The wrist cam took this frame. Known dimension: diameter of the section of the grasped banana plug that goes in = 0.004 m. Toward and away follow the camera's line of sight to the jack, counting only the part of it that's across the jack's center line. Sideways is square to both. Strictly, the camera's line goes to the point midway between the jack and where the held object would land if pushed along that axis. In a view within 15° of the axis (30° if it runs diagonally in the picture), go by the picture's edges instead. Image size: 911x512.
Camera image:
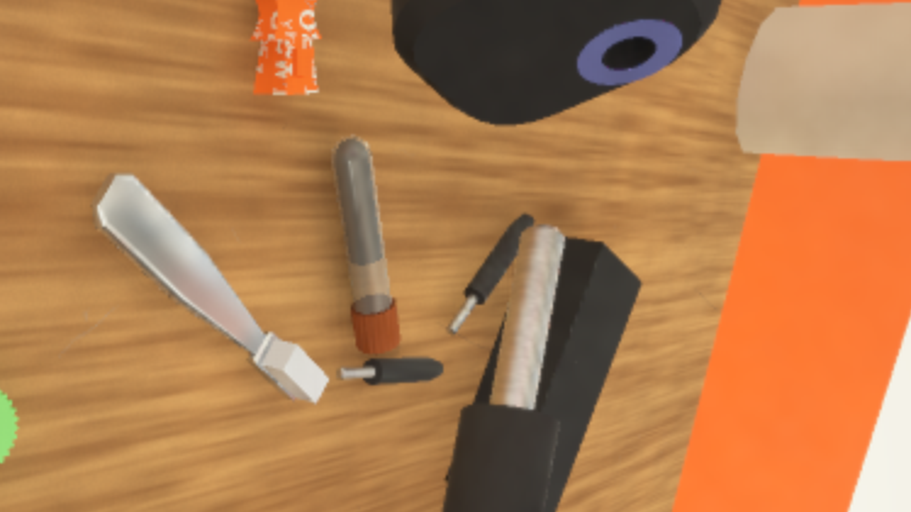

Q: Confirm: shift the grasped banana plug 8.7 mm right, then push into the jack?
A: Not yet. Tilt the grasped banana plug's back end 13.7° right and 2.3° towards the camera, pivoting on its tip. Then make that move, and slide it straight in.
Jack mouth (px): (628, 53)
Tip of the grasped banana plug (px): (544, 230)
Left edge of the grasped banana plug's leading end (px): (528, 230)
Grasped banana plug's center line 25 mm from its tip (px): (496, 491)
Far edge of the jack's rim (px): (628, 68)
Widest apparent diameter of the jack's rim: 57 px
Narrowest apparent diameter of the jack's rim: 30 px
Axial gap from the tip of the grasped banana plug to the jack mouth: 16.3 mm
